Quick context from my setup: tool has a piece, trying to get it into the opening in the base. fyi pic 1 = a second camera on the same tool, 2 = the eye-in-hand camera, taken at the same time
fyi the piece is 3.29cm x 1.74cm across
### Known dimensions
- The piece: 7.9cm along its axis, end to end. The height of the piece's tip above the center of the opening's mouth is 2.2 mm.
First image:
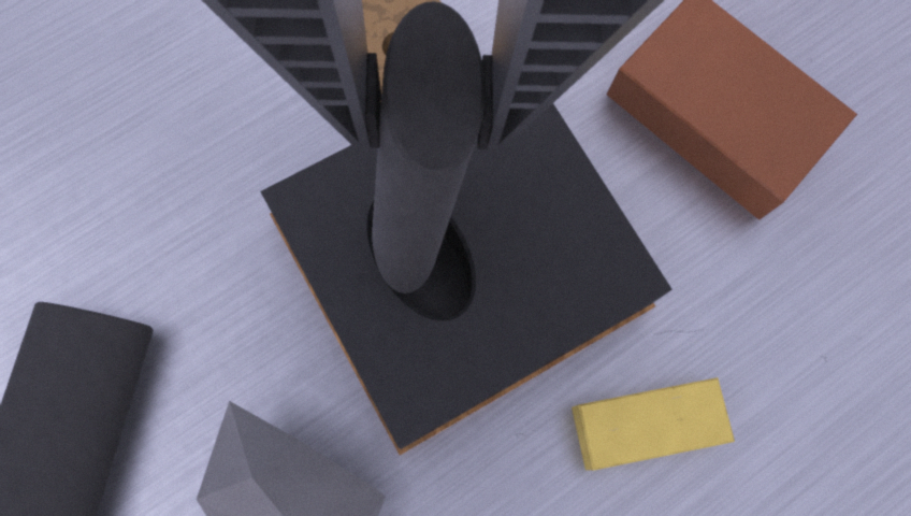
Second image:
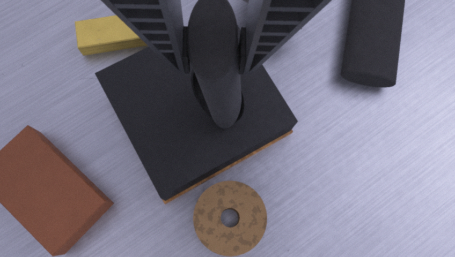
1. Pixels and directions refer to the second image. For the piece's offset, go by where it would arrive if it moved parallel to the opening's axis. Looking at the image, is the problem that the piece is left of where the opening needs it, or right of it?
It's right of it.
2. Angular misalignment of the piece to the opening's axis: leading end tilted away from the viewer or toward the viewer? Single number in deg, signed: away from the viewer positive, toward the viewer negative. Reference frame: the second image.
3
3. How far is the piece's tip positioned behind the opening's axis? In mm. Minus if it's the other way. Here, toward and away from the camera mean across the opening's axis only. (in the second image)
-4
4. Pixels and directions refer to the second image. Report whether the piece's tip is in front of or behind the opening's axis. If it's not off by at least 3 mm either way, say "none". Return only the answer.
In front
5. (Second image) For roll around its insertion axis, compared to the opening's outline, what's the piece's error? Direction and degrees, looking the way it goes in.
Clockwise 30°
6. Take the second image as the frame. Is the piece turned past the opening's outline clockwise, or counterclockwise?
clockwise
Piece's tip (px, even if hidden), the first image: (405, 232)
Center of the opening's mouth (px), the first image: (421, 252)
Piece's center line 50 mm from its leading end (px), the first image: (420, 154)
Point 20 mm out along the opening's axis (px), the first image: (420, 231)
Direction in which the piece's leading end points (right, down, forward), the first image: [-0.12, 0.29, 0.95]
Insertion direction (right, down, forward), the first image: [-0.04, 0.24, 0.97]
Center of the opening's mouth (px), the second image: (217, 91)
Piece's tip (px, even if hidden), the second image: (225, 98)
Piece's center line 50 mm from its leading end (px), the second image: (218, 65)
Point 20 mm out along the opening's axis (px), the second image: (217, 77)
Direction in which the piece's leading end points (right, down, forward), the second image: [0.05, 0.19, 0.98]
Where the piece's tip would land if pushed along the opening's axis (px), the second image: (224, 99)
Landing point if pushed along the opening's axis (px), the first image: (405, 235)
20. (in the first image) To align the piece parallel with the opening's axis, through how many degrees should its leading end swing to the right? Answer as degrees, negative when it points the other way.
5
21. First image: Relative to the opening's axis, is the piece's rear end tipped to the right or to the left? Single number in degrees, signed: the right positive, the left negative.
5
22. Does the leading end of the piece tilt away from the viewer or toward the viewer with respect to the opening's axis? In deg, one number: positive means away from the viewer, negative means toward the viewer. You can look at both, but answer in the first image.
-2
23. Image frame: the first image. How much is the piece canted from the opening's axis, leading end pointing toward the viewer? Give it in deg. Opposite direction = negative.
2
